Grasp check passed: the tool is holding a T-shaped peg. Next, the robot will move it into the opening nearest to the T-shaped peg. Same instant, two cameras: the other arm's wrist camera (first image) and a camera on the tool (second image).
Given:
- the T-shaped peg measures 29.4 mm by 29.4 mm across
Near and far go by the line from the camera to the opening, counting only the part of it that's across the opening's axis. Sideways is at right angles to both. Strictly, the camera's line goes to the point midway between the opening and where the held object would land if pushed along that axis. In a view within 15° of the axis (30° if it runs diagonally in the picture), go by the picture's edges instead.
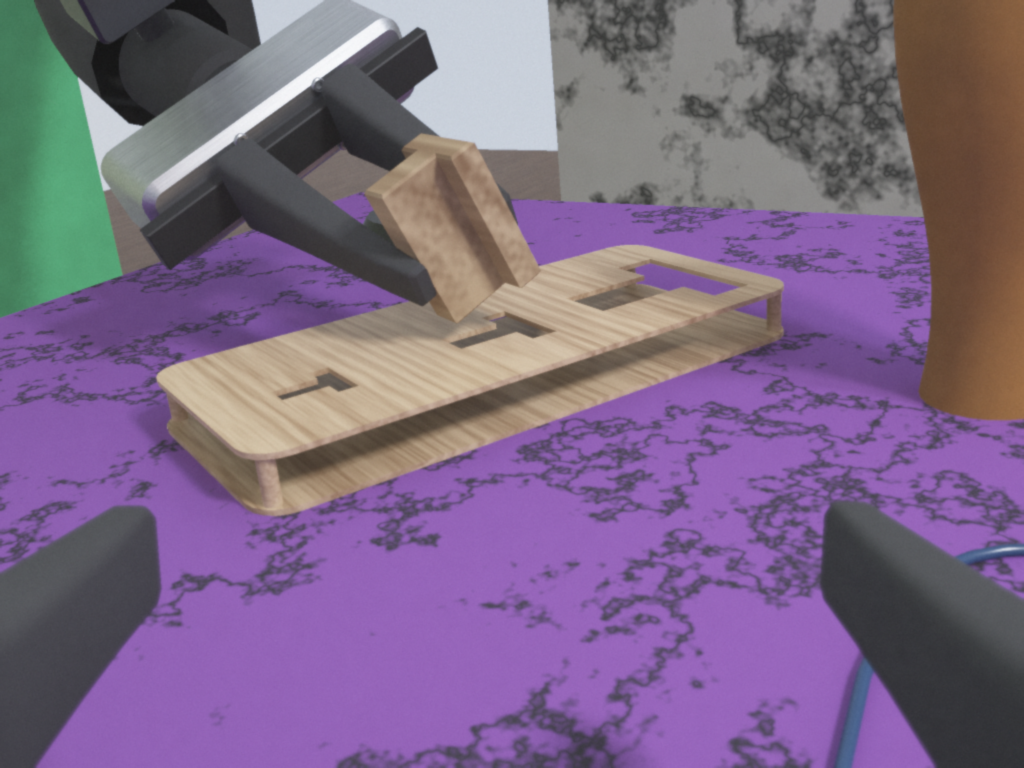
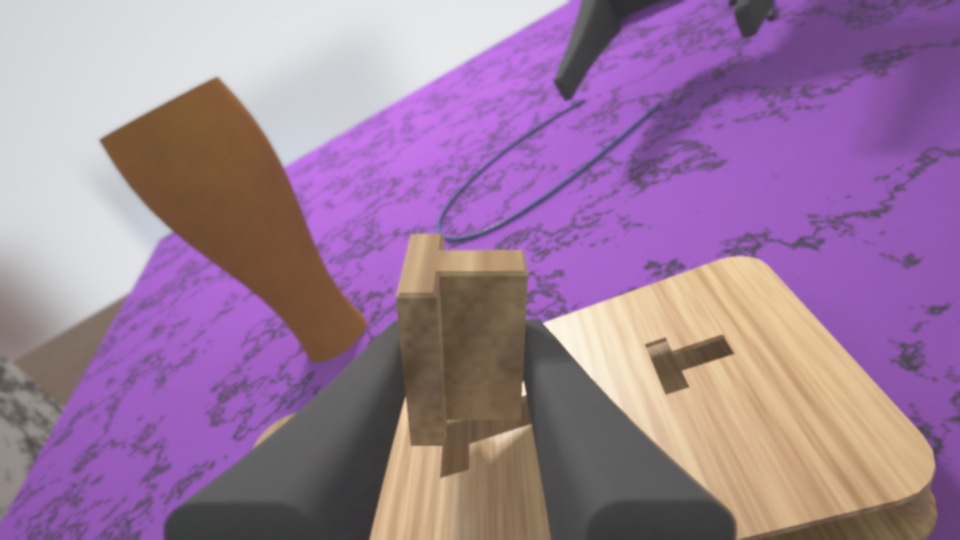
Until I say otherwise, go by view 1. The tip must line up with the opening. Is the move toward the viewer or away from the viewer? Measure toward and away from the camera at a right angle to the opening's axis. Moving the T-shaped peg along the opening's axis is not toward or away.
Toward

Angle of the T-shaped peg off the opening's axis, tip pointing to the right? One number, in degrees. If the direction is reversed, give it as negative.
21

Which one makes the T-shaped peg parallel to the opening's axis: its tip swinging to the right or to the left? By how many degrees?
Left, 21 degrees

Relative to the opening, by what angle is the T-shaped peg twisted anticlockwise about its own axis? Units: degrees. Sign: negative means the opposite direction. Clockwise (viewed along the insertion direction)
0

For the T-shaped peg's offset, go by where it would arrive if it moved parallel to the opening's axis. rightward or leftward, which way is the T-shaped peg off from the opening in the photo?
leftward

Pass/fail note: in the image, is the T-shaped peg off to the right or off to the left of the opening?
Off to the left

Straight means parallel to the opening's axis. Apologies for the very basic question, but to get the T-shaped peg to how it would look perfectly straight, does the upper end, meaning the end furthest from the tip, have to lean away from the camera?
Yes

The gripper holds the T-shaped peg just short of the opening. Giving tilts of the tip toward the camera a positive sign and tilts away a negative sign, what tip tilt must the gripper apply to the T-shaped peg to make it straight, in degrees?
+14°
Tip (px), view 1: (481, 292)
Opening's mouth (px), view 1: (491, 332)
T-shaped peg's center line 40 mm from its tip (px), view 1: (422, 187)
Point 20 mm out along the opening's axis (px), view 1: (485, 271)
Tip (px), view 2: (467, 406)
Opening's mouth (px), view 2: (486, 422)
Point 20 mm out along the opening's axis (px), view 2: (457, 377)
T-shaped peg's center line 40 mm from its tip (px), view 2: (465, 288)
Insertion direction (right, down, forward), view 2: [0.42, 0.78, 0.46]
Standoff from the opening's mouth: 12 mm
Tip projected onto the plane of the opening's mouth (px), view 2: (485, 433)
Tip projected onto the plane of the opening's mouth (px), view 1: (485, 329)
